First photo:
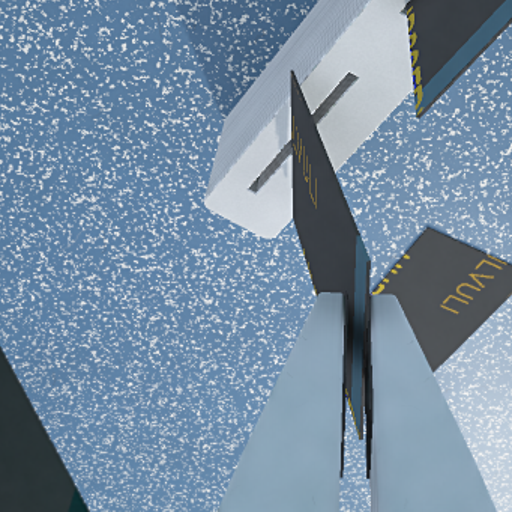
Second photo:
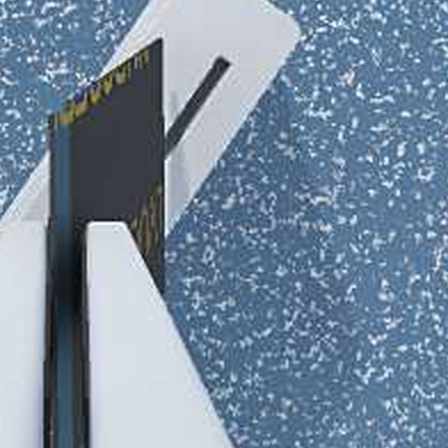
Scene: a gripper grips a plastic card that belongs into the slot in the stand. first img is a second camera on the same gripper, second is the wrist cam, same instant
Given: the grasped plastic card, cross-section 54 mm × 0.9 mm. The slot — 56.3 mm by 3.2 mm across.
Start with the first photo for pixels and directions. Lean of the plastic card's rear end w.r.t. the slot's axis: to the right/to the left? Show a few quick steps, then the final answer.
Tip at (292, 147)
50 mm back along its center line: (328, 251)
If it were straight, that would be at (277, 266)
The difference has a component of 48.4 px to the right
At about 3.91 px/mm, that's 48.4 / 3.91 = 12.4 mm
Its rear end leans asin(12.4 / 50) = 14° that way, so its tip points to the left
=> Right
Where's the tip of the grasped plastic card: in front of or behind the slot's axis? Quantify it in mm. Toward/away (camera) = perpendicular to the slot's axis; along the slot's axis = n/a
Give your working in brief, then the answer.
Tip at (292, 147), slot at (300, 136)
Gap along the axis ≈ 4.0 mm
Pushed straight in, it lands at (294, 140)
Its miss has a component of 4.4 px away from the viewer
Scale that way ≈ 2.57 px/mm
Offset = 4.4 / 2.57 = 1.7 mm
=> 1.7 mm behind
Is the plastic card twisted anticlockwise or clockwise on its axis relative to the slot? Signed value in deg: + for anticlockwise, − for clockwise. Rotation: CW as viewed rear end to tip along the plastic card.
35
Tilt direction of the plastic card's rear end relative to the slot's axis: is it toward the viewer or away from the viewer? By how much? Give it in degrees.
6 degrees toward
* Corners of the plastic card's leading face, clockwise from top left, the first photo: (290, 74), (293, 73), (295, 214), (292, 214)
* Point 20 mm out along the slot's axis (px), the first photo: (295, 177)
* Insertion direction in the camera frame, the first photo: [0.01, -0.56, 0.83]
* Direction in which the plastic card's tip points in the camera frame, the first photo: [-0.25, -0.48, 0.84]
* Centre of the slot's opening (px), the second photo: (152, 168)
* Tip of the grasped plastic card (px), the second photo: (162, 164)
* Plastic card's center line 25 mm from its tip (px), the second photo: (138, 194)
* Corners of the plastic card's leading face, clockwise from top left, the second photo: (159, 43), (163, 43), (165, 284), (161, 283)
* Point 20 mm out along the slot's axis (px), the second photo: (159, 184)
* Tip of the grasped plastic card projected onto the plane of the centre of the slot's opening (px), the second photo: (160, 161)
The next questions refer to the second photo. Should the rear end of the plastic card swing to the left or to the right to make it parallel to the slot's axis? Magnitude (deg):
15 degrees right
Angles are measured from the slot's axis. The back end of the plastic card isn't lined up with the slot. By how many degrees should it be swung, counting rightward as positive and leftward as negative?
+15°
